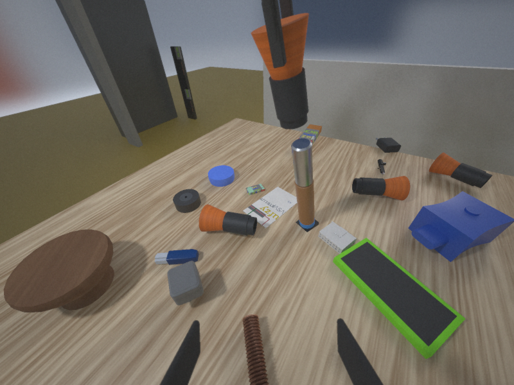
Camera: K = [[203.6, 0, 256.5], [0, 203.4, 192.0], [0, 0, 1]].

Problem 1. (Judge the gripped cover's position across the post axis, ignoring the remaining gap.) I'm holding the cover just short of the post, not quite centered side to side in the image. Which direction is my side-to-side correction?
Rightward.

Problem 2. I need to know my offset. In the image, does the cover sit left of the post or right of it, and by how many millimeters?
Left of it, 5.3 mm

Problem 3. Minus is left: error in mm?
-5.3 mm

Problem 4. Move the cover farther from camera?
No

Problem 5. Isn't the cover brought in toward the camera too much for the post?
No

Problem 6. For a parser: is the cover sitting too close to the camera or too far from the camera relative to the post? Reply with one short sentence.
It is too far from the camera.

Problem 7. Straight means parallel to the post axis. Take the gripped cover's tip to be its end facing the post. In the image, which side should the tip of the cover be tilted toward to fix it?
Left

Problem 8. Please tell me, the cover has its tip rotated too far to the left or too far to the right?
Too far to the right.
